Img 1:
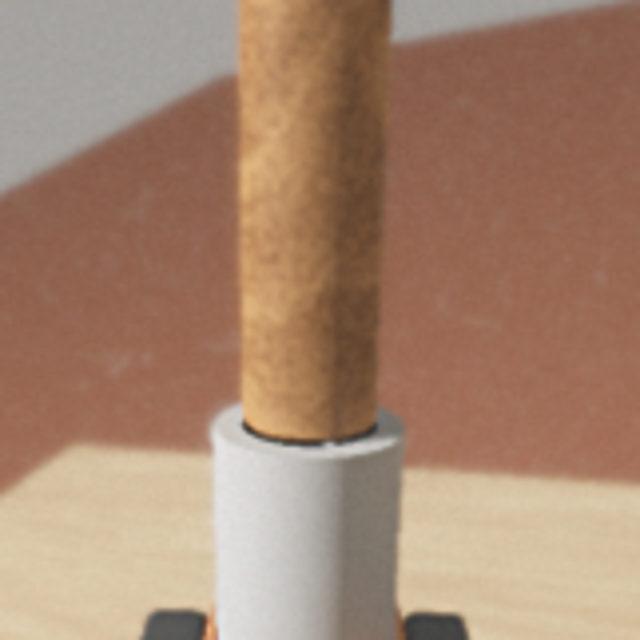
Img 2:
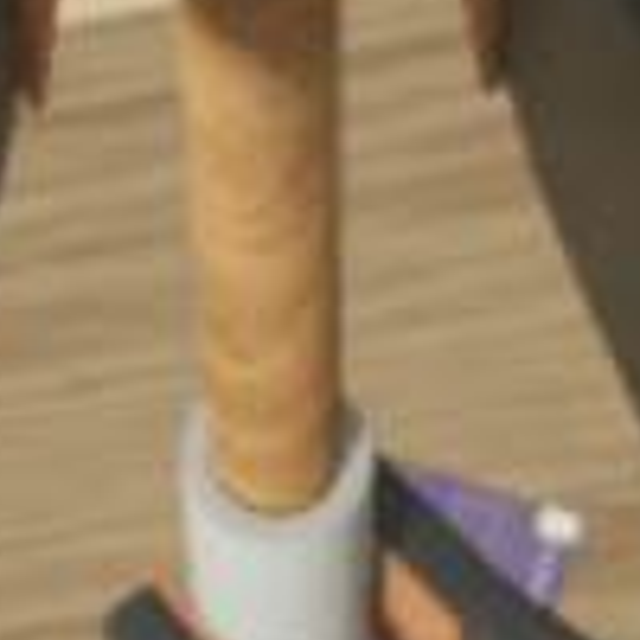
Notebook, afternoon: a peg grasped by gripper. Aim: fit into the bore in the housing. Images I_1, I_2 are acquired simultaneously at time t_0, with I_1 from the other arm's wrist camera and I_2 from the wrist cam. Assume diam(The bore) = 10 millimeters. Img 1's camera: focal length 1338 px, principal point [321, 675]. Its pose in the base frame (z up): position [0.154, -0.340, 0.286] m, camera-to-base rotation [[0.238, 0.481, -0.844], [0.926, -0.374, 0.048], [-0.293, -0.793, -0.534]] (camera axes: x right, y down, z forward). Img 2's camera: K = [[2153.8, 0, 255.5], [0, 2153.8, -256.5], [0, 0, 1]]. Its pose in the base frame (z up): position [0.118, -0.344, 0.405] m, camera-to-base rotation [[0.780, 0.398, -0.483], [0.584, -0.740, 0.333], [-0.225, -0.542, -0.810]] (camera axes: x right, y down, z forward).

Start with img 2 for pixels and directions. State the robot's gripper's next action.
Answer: It's lined up and straight, so push it straight in.
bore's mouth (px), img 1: [309, 424]
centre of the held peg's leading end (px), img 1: [309, 422]
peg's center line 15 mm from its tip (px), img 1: [313, 208]
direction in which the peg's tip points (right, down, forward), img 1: [-0.02, 0.87, 0.49]
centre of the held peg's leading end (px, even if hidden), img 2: [276, 452]
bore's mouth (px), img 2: [276, 453]
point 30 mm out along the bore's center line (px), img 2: [267, 203]
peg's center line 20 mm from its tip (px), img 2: [270, 293]
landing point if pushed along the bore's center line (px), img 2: [276, 453]
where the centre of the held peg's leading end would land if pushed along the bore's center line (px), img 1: [309, 424]
